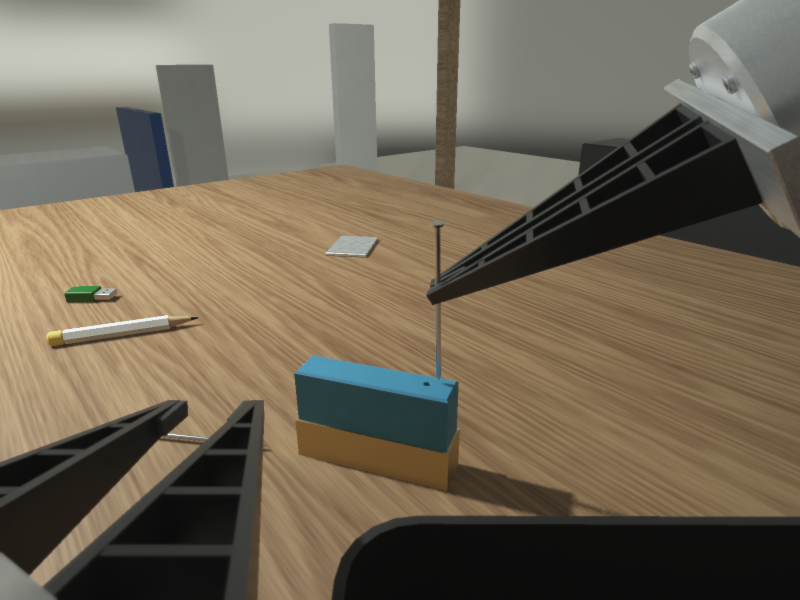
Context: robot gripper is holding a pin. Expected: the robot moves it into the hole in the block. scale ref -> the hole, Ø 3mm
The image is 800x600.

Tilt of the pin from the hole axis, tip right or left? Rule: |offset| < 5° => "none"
none
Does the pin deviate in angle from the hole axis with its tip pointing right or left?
right
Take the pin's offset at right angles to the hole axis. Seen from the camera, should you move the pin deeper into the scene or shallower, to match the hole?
Shallower
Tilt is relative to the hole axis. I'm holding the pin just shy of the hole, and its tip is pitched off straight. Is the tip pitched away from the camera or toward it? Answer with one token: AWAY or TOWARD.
AWAY
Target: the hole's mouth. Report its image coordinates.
(427, 383)
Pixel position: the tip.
(438, 380)
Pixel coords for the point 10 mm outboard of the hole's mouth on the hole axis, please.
(427, 362)
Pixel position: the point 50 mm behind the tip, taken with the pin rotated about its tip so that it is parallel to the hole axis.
(441, 264)
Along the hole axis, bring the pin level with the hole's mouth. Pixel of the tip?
(438, 382)
